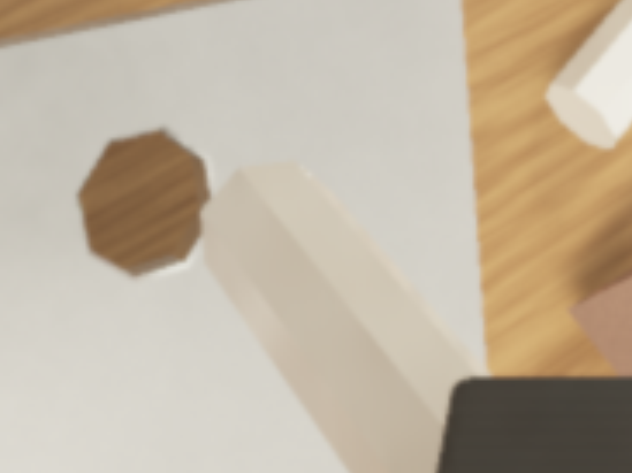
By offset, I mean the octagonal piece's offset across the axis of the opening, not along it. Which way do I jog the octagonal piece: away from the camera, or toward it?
away
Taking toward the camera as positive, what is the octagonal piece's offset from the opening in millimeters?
2 mm
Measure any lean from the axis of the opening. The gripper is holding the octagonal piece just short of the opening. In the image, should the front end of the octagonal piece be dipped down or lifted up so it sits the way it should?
down
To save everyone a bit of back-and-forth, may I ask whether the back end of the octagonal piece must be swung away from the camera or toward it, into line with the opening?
Away
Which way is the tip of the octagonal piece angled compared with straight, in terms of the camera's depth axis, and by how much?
Away from the camera, 6°
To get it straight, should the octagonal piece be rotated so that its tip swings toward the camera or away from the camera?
Toward the camera
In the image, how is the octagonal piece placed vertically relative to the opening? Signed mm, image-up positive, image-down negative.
+2 mm
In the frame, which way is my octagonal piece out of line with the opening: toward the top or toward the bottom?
top
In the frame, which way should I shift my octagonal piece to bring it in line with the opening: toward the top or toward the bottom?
bottom
